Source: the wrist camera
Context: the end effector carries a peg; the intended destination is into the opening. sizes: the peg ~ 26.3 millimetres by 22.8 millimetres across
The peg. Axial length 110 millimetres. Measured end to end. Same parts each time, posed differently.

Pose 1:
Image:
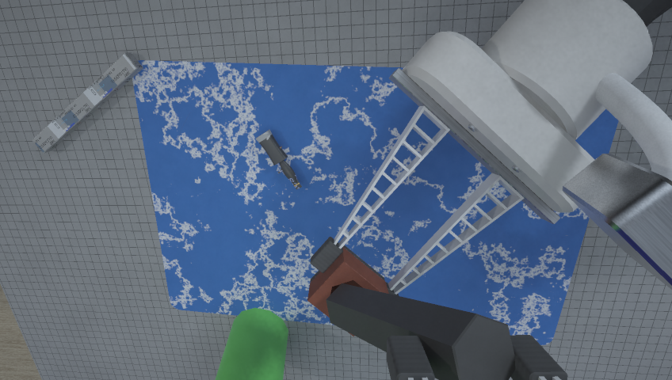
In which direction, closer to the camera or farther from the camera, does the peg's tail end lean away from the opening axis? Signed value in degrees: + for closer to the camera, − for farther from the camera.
19.7
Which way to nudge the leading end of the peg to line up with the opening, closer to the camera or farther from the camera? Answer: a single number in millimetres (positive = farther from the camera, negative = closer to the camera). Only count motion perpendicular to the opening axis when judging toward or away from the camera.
0
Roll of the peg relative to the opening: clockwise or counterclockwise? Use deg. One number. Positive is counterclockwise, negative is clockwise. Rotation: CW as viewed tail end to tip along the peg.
18.5

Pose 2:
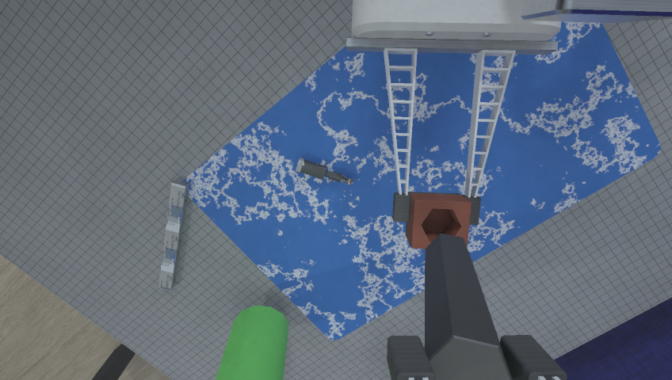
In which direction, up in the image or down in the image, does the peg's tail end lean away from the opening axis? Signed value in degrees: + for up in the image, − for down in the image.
0.8
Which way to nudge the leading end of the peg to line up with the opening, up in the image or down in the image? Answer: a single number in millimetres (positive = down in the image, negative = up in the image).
-8
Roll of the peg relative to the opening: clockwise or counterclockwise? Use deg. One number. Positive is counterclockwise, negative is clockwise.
-5.3

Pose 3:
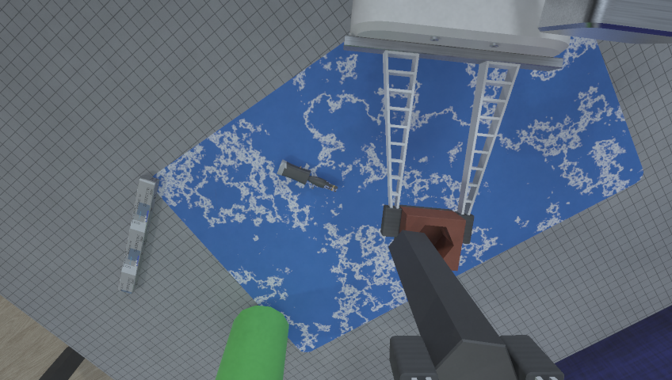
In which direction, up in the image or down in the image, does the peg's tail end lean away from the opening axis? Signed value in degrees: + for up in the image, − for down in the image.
-0.4
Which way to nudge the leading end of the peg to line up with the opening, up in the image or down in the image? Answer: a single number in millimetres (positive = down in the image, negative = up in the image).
0
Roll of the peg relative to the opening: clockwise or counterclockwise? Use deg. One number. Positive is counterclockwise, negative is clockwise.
-2.2

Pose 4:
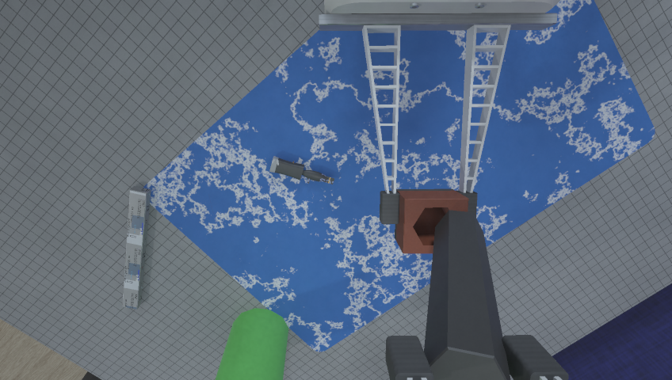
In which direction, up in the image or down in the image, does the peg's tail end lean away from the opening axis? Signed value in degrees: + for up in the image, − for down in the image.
-8.5
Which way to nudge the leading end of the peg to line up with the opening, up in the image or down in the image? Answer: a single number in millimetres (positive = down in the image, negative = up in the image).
0
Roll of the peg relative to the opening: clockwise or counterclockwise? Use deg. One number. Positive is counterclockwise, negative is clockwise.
-1.2
